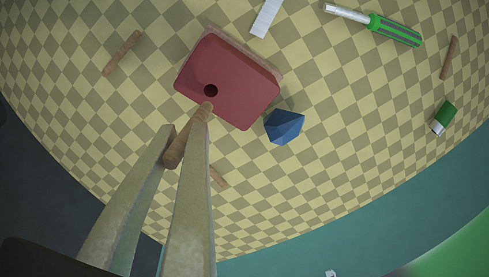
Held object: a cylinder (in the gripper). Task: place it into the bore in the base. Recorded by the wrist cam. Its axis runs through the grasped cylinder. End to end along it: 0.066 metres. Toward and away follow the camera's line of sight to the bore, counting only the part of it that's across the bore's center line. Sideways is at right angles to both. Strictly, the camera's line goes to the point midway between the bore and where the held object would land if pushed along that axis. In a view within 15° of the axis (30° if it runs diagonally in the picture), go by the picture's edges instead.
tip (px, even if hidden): (207,106)
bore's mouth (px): (210,90)
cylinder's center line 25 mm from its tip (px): (195,123)
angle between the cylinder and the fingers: 11 deg
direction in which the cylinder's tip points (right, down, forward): [0.17, -0.55, 0.82]
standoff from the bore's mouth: 19 mm
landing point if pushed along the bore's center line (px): (210,96)
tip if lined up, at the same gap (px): (207,100)

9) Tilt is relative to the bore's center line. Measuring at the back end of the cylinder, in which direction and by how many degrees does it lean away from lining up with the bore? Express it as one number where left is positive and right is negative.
+9°

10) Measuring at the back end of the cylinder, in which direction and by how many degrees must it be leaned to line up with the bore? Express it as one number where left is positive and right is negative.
-9°

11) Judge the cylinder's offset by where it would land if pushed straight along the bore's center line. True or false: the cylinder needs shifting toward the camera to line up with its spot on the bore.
True

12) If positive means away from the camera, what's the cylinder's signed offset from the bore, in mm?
+4 mm

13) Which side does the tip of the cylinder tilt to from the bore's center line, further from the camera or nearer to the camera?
nearer

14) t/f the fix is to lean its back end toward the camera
true
